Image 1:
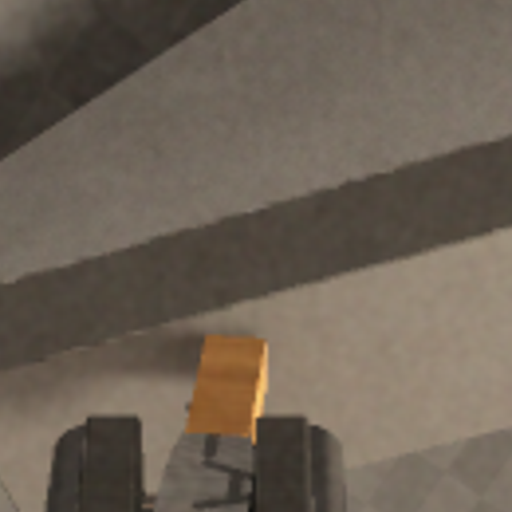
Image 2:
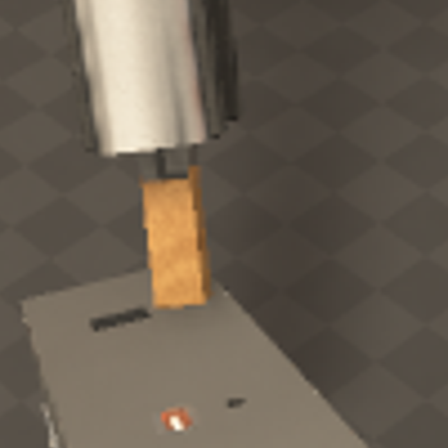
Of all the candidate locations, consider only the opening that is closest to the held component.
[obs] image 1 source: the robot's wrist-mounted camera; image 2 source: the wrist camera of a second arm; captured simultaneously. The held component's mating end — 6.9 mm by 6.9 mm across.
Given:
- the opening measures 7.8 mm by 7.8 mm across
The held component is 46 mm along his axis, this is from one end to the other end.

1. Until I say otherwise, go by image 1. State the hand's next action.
Swing the held component's rear end 6.9° right and 5.2° away from the camera, pivoting on its tip. Roll it 18.3° counterclockwise, as seen from its rear end. Shift the held component 1 mm left and 10 mm away from the camera. Then guide it straight in.

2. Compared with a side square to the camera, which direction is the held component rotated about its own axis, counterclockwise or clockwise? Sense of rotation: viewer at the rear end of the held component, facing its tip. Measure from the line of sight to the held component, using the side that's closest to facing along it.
Counterclockwise

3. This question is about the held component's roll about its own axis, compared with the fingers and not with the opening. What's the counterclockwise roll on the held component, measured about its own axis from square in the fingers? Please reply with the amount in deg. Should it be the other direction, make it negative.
-0.2

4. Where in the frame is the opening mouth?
x=227, y=420

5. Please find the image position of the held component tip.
x=236, y=360

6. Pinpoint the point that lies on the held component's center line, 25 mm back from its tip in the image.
x=211, y=493

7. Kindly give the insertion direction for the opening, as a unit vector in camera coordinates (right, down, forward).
[-0.02, -0.71, 0.70]

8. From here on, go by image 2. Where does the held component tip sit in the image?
x=184, y=302

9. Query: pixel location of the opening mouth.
x=119, y=318

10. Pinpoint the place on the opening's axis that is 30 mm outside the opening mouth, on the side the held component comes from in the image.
x=71, y=114

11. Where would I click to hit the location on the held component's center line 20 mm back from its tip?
x=168, y=162

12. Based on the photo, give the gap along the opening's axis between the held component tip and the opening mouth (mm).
1 mm

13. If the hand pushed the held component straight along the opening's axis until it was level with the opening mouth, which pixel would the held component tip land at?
x=185, y=308

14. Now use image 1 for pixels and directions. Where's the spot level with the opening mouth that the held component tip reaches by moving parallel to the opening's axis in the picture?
x=236, y=355

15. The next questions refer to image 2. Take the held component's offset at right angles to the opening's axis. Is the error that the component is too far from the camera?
No

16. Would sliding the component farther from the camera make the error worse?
No
